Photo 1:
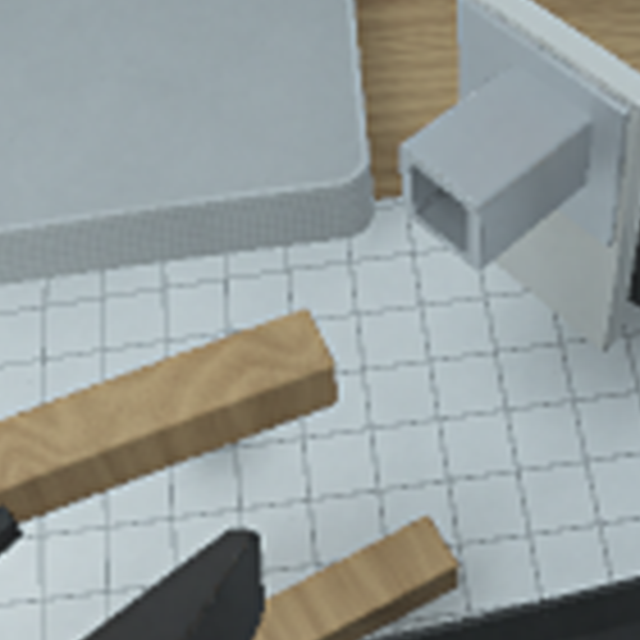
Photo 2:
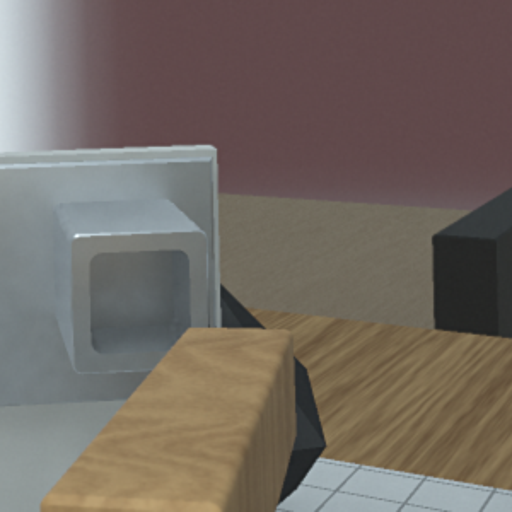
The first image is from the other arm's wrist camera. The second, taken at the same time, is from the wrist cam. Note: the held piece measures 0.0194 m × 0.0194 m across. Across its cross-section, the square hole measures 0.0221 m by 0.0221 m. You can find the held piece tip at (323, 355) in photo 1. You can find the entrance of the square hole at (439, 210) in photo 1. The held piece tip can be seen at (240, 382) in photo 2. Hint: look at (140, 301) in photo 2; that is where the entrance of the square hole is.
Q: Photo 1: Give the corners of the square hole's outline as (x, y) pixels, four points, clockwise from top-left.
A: (409, 161), (468, 208), (469, 257), (413, 212)
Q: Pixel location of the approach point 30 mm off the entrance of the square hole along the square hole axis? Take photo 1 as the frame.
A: (356, 276)
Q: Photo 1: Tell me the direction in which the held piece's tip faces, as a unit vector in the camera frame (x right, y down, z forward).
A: [0.89, -0.35, 0.29]
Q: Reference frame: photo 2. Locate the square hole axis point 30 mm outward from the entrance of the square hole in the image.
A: (163, 338)
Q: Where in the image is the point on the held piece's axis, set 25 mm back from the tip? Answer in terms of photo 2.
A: (223, 416)
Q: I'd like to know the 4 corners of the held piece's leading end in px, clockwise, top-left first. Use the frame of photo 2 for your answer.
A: (190, 331), (288, 333), (291, 435), (192, 430)
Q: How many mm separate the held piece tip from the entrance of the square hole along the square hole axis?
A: 50.9 mm
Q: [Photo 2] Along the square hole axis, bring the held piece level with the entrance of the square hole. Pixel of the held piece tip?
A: (187, 313)
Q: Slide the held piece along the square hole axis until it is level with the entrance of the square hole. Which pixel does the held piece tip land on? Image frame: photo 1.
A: (467, 238)
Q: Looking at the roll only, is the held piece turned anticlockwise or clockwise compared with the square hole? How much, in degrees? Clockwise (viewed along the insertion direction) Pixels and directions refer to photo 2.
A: 0.0°
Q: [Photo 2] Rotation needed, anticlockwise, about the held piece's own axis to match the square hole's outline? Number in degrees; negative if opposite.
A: 0.0
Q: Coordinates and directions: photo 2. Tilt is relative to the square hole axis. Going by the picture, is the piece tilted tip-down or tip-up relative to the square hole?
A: tip-down
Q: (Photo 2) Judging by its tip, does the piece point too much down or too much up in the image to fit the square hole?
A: down
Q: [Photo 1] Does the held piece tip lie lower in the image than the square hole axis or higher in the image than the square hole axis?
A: Lower
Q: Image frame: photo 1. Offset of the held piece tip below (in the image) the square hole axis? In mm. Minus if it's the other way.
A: 10.5
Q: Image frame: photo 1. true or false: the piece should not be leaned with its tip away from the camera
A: false
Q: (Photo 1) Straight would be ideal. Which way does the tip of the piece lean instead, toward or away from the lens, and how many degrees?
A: Toward the lens, 5.2°
